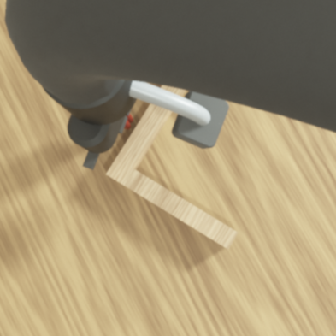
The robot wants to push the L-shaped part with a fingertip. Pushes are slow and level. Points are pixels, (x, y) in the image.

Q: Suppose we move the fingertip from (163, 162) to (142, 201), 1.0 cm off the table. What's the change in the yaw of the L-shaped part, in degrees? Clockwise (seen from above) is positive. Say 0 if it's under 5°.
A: 0
